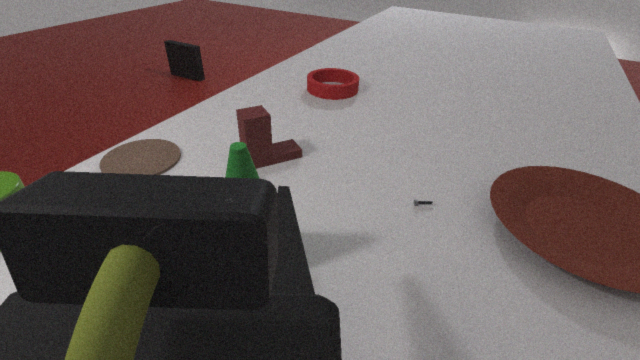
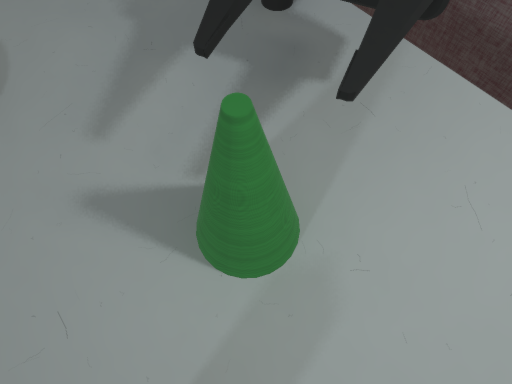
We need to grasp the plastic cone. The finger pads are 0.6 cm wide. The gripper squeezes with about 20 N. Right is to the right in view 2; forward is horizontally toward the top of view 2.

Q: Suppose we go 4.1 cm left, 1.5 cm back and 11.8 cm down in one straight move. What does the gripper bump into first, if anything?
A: The plastic cone
